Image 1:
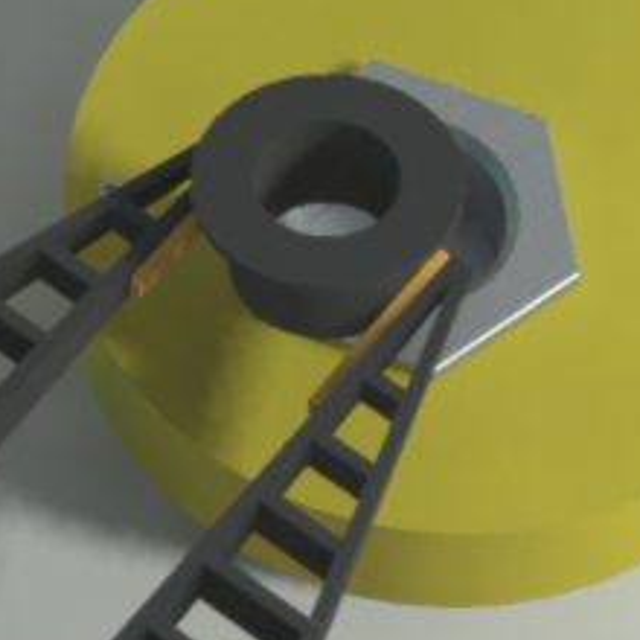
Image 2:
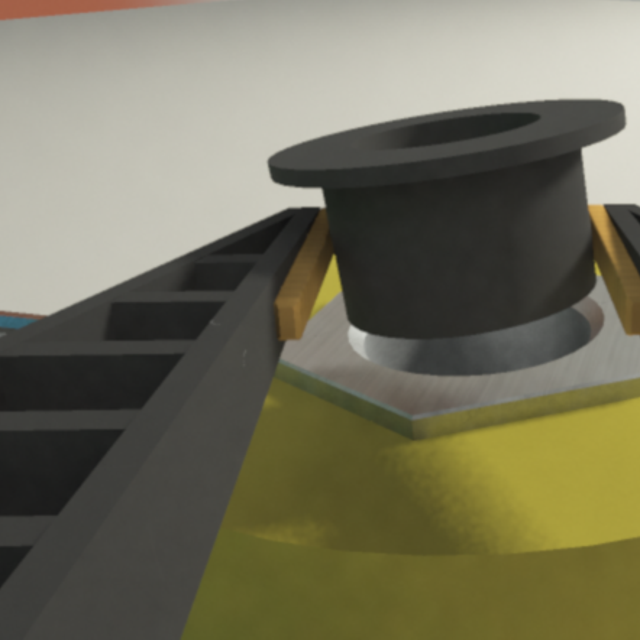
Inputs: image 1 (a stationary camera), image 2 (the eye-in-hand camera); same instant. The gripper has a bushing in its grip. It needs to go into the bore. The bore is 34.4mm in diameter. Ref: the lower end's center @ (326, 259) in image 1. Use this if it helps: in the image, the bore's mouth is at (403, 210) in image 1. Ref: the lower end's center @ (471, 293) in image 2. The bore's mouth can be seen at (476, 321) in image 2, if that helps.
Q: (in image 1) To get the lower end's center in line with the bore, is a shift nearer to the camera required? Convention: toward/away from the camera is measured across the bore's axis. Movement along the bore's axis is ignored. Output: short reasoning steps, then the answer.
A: Image 1: lower end at (326, 259), bore at (403, 210)
Image 2: lower end at (471, 293), bore at (476, 321)
Let g be the gap along the axis, d the offset away from image 1's camera, and s the offset to the right in image 1
s ≈ -11.6 mm
In image 1 it looks -8.8 mm out along the axis: 0.55 g + 0.84 d + 0.02 s = -8.8
In image 2 it looks 3.4 mm out along the axis: 0.93 g + 0.32 d + 0.2 s = 3.4
Solving: g = 12.5 mm, d = -18.4 mm
=> no

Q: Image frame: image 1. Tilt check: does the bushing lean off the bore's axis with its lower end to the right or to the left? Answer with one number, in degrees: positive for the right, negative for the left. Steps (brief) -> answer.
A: Lower end at (326, 259)
20 mm back along its center line: (327, 180)
If it were straight, that would be at (330, 190)
The difference has a component of 4.3 px to the left
At about 6.52 px/mm, that's 4.3 / 6.52 = 0.7 mm
Its back end leans asin(0.7 / 20) = 2° that way, so its lower end points to the right
=> 2

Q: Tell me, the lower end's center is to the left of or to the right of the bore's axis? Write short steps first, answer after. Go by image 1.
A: Lower end at (326, 259), bore at (403, 210)
Gap along the axis ≈ 12.6 mm
Pushed straight in, it lands at (323, 301)
Its miss has a component of 71.8 px to the left
Scale that way ≈ 6.17 px/mm
Offset = 71.8 / 6.17 = 11.6 mm
=> left

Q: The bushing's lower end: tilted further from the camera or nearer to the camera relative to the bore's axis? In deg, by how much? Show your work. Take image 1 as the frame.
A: If it were straight, the bushing would be seen about 32° from end-on
It's seen about 38° from end-on
Its back end leans 38 - 32 = 6° further from the camera, so its lower end points nearer to the camera
=> 6 degrees nearer
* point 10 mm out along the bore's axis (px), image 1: (406, 177)
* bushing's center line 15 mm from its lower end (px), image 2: (453, 176)
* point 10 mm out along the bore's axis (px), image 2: (471, 258)
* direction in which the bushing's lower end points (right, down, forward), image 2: [0.14, 0.95, 0.29]
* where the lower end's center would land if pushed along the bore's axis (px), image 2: (478, 384)

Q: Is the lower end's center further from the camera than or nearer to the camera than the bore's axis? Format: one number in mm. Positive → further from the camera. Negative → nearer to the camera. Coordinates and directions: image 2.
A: -21.9
